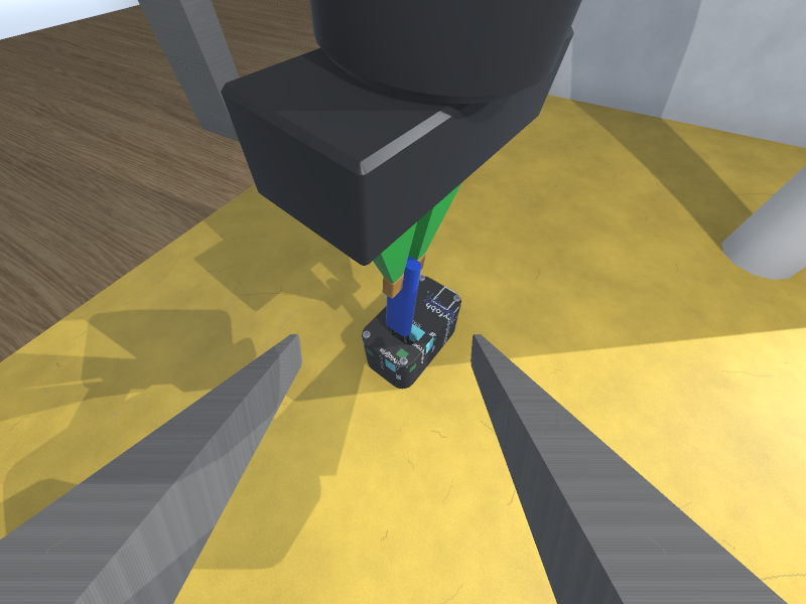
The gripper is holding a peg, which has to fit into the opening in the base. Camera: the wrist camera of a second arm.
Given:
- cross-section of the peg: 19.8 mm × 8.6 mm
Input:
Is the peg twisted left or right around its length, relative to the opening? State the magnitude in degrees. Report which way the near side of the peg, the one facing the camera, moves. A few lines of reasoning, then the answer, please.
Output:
Across its tip, its midline runs from (387, 319) to (409, 334)
Matched to the opening, that would run from (387, 319) to (409, 334)
So it's rolled about 0°
=> 0 degrees
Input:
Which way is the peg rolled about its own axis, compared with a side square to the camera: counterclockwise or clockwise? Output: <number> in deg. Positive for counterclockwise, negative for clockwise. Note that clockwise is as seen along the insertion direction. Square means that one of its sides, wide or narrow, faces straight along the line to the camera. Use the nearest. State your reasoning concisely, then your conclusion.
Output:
Across its tip, its midline runs from (387, 319) to (409, 334)
Square to the camera, that would run from (384, 325) to (412, 328)
So it's rolled about 34° clockwise
=> -34
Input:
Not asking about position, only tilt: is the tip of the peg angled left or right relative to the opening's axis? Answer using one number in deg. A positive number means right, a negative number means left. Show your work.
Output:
Tip at (398, 326)
30 mm back along its center line: (401, 297)
If it were straight, that would be at (397, 301)
The difference has a component of 4.0 px right
At about 1.64 px/mm, that's 4.0 / 1.64 = 2.4 mm
Its back end leans asin(2.4 / 30) = 5° that way, so its tip points left
=> -5
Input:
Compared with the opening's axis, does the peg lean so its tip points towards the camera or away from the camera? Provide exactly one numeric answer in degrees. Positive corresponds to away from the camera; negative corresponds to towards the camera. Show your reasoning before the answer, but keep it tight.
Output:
If it were straight, the peg would be seen about 31° from end-on
It's seen about 37° from end-on
Its back end leans 37 - 31 = 6° away from the camera, so its tip points towards the camera
=> -6
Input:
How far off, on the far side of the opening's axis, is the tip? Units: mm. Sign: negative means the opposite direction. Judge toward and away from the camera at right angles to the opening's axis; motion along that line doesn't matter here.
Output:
2.1
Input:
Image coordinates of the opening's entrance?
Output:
(402, 333)
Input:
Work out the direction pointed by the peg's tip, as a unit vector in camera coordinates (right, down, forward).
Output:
[-0.07, 0.66, 0.75]
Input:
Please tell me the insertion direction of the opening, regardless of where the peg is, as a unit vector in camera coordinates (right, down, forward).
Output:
[0.01, 0.59, 0.81]
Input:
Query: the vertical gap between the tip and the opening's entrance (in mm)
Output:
5.7
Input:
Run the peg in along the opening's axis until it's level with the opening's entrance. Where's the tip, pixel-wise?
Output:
(398, 331)
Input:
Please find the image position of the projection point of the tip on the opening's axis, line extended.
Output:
(402, 329)
